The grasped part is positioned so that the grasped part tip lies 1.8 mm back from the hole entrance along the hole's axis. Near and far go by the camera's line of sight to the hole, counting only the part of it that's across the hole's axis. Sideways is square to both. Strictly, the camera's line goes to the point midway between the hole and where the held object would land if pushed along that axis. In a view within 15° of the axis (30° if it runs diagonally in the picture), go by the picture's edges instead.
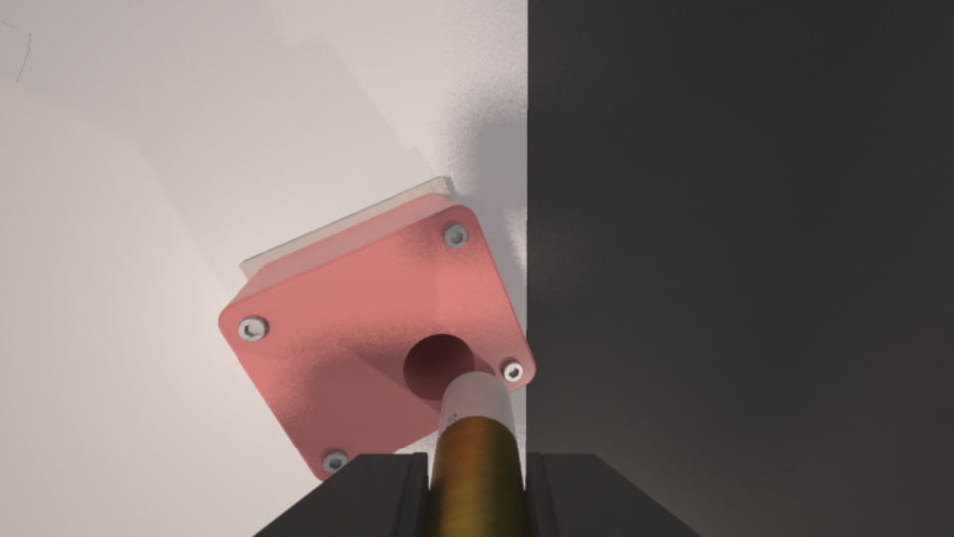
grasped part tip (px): [477, 402]
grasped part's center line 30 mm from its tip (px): [477, 506]
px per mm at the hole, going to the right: 4.9
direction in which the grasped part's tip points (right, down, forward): [0.00, -0.20, 0.98]
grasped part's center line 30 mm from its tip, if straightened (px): [528, 506]
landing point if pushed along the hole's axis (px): [474, 397]
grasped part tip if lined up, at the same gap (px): [441, 371]

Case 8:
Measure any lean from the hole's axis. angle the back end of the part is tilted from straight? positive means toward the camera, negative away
+7°

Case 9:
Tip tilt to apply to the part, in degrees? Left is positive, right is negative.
+13°

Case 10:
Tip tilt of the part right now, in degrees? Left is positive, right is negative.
-13°

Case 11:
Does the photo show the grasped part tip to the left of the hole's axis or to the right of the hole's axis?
right

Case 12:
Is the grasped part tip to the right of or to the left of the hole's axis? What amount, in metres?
right, 0.004 m

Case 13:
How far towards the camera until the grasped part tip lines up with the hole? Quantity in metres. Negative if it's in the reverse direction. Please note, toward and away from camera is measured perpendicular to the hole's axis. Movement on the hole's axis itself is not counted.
0.010

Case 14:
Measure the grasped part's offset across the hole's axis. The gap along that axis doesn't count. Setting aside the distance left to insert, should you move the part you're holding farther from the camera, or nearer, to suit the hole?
Nearer
